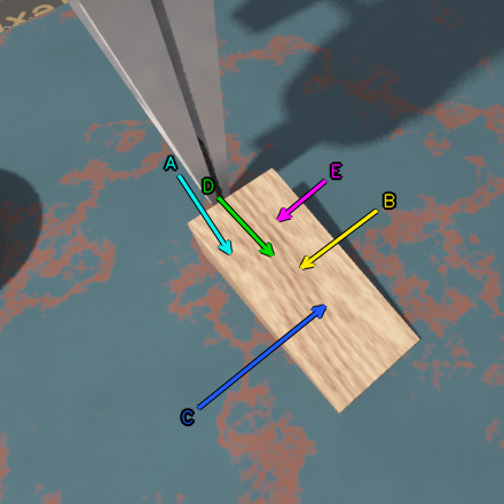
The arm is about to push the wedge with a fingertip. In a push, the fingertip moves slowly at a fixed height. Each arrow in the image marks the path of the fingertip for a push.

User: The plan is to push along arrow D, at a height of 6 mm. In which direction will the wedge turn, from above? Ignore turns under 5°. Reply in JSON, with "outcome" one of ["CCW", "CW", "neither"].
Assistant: {"outcome": "neither"}
